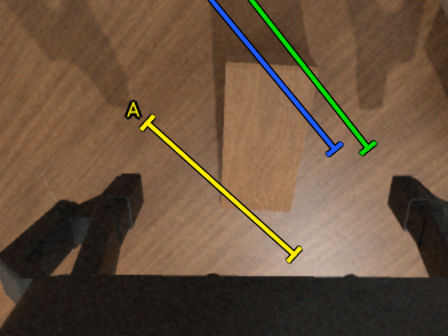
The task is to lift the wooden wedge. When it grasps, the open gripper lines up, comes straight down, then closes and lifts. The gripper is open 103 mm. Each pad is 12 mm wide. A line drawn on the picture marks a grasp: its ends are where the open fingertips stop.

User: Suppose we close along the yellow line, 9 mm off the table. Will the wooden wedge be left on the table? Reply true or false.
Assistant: true
